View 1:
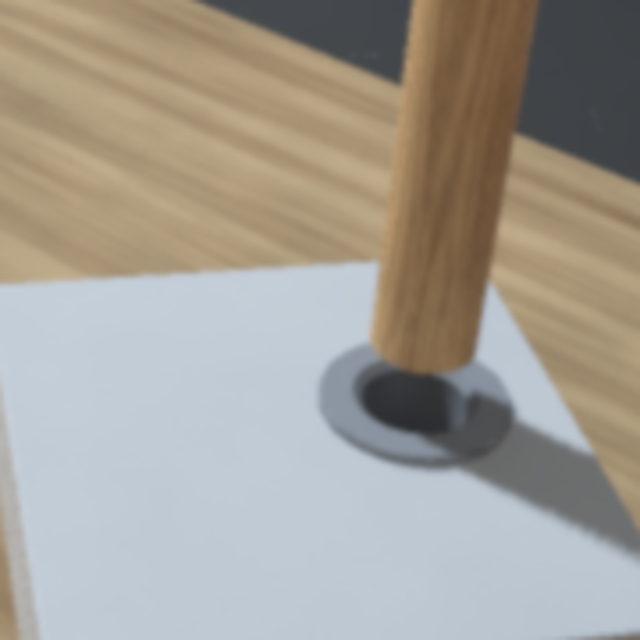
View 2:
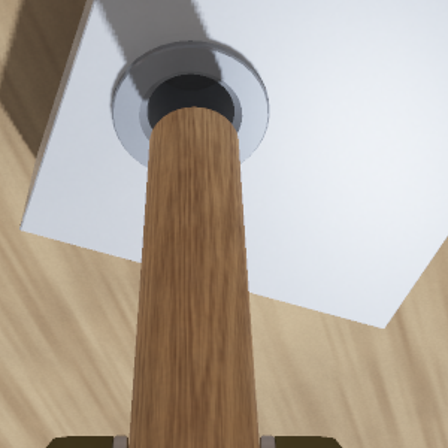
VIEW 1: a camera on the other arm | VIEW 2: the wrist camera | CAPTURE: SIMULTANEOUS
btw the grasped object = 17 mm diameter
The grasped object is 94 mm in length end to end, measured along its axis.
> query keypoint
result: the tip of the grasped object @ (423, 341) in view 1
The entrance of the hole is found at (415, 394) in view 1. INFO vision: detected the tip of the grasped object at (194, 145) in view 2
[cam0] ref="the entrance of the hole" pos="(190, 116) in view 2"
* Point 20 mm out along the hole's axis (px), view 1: (431, 291)
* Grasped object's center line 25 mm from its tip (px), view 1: (444, 205)
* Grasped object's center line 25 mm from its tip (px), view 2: (194, 228)
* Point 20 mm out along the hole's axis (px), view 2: (190, 175)
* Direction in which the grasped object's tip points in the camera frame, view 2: [0.00, -0.60, 0.80]
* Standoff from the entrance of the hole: 11.1 mm
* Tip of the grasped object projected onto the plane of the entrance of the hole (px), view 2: (194, 113)
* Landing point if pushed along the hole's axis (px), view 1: (414, 397)

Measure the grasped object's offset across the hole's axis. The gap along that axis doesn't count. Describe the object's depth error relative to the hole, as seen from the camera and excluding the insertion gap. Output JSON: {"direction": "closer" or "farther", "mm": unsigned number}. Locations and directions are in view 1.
{"direction": "closer", "mm": 0.9}

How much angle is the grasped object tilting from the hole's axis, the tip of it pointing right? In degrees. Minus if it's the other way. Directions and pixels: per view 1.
0

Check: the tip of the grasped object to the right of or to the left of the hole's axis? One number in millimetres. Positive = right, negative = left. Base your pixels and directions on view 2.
0.7
